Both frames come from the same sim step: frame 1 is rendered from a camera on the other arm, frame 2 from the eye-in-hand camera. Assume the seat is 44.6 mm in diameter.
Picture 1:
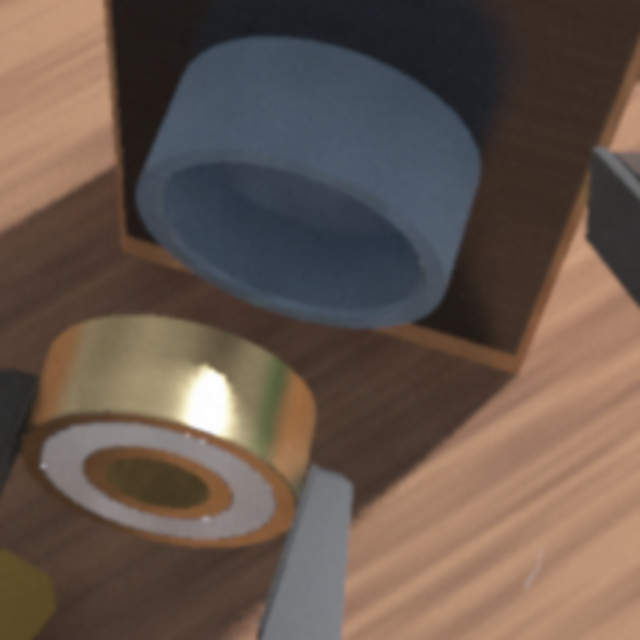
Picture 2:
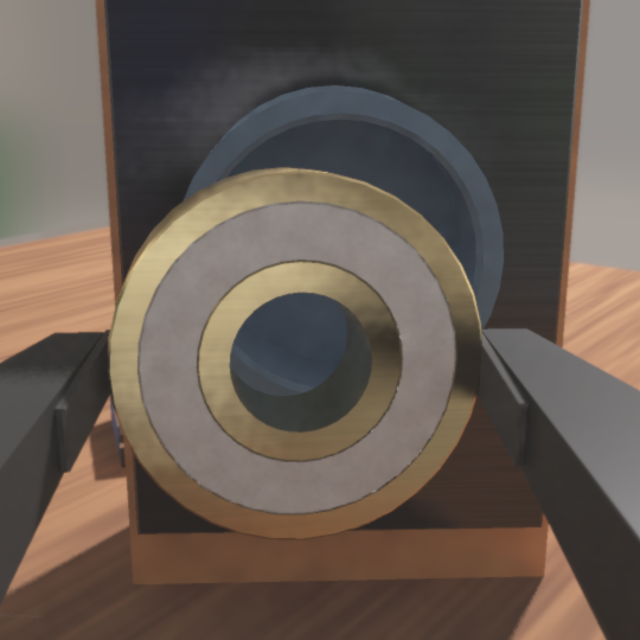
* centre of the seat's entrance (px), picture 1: (288, 244)
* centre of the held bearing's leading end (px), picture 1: (180, 390)
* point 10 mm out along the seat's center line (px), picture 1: (269, 295)
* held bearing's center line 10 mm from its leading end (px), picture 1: (166, 446)
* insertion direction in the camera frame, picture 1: [0.33, -0.81, 0.48]
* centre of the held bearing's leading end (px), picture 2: (285, 335)
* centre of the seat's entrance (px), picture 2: (340, 261)
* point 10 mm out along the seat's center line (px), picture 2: (343, 275)
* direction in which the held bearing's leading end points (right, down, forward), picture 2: [-0.17, -0.20, 0.97]
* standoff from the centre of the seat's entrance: 28.9 mm
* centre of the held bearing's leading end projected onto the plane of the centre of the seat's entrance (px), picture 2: (286, 283)
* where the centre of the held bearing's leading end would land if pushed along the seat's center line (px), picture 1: (237, 239)
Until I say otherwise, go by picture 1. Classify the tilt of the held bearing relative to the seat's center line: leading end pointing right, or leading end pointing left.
left
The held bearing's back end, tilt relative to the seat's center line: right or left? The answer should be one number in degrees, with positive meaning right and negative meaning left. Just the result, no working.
6
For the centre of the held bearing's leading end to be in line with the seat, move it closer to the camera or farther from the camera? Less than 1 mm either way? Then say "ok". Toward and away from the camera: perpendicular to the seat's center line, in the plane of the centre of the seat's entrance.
closer
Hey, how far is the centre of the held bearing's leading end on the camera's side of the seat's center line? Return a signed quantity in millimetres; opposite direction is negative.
-4.7
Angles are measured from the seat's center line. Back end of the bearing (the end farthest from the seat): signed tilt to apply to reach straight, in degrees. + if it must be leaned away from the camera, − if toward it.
6°
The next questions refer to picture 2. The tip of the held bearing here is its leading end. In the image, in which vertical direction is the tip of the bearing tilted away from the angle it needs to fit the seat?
Down
